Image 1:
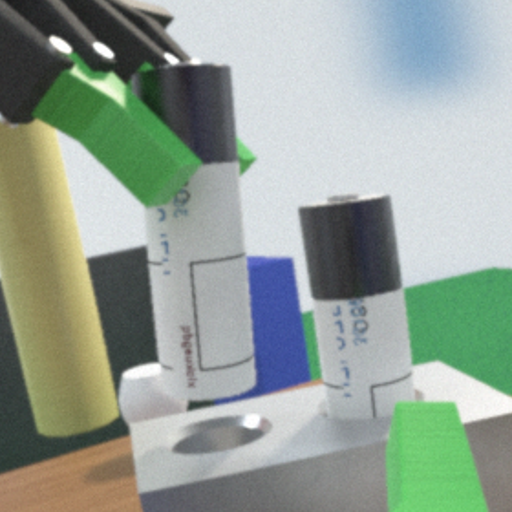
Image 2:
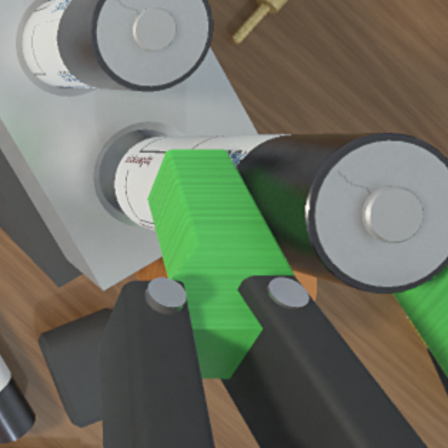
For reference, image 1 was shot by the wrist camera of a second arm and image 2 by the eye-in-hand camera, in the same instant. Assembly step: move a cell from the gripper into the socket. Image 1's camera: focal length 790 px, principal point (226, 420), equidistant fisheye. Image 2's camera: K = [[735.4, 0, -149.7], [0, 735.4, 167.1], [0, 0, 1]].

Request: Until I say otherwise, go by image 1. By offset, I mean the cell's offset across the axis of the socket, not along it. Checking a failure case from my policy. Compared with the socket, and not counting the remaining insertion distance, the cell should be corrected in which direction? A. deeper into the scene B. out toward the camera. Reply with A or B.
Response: B
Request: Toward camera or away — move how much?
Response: 1.2 mm toward the camera.
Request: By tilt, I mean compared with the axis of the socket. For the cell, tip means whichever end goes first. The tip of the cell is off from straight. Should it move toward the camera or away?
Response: toward
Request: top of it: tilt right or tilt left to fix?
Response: left
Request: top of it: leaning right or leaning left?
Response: right
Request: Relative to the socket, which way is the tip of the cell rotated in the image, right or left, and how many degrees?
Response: Left, 5 degrees
